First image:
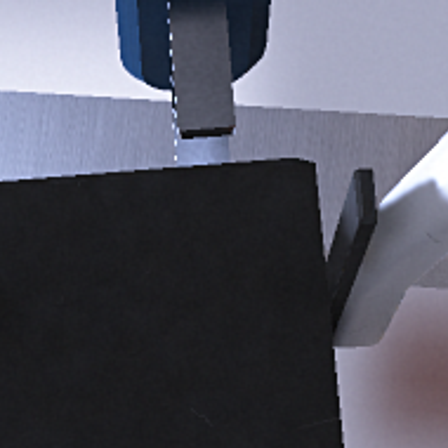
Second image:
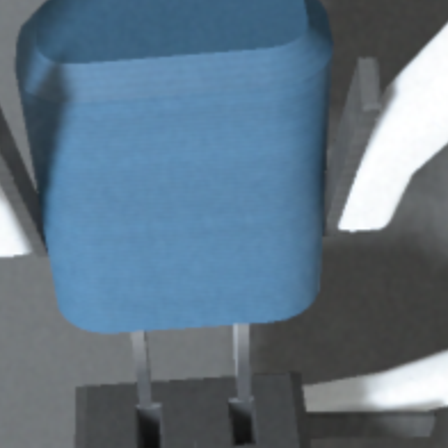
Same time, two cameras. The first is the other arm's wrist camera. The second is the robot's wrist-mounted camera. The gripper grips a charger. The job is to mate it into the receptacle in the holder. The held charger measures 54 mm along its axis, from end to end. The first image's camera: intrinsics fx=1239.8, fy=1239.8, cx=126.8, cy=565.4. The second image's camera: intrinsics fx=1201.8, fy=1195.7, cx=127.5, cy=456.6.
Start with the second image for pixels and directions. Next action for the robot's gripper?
It's lined up and straight, so slide it straight in.
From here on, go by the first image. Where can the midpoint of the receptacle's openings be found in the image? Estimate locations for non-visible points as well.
(211, 226)
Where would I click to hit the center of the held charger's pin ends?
(206, 166)
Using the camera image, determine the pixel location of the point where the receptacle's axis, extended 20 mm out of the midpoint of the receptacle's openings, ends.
(198, 67)
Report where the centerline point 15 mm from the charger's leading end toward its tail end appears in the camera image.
(196, 48)
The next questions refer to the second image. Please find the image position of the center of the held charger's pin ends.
(193, 388)
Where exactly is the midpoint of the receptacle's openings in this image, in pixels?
(196, 424)
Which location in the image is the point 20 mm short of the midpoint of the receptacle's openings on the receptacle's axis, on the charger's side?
(189, 320)
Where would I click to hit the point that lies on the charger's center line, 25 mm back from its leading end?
(184, 244)
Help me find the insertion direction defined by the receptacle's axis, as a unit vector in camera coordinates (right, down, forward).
[0.08, 0.62, 0.78]
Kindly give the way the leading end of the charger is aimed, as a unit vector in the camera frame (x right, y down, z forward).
[0.08, 0.62, 0.78]
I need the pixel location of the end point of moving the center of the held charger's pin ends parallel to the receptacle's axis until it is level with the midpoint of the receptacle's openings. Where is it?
(196, 424)
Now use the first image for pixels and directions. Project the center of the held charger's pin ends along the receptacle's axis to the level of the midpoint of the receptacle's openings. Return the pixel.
(211, 226)
